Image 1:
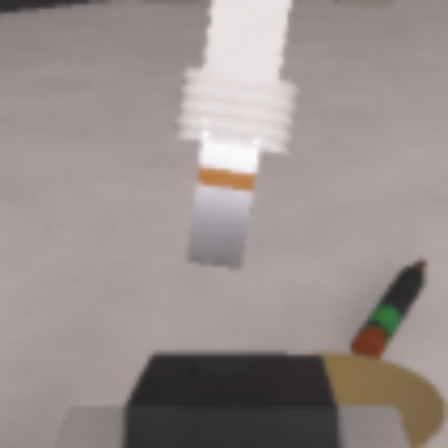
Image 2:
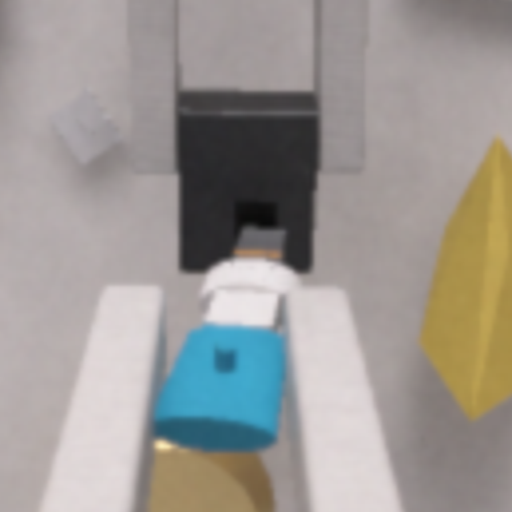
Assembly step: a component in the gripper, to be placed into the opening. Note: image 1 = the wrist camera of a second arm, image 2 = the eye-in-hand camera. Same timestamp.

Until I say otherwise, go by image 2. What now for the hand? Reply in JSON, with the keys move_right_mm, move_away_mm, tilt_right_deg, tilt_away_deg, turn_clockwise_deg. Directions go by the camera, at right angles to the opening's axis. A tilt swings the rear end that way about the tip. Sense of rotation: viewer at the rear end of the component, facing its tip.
{"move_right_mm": -1.3, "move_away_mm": 0.5, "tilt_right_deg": 8, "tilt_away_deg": 1, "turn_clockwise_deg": 0}
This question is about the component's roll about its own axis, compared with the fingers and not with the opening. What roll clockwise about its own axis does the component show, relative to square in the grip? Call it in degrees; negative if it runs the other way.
0.0
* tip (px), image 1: (215, 262)
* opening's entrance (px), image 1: (223, 367)
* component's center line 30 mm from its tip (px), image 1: (244, 57)
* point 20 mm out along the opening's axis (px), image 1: (223, 237)
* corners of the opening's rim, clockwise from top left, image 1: (195, 361), (253, 361), (253, 373), (191, 373)
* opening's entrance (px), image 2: (255, 222)
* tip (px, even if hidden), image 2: (264, 248)
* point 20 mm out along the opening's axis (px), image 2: (258, 258)
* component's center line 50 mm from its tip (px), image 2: (228, 371)
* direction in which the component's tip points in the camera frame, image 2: [0.13, -0.40, 0.91]
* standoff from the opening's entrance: 0.016 m
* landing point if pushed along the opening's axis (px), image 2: (261, 219)
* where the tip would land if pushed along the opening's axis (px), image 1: (215, 368)
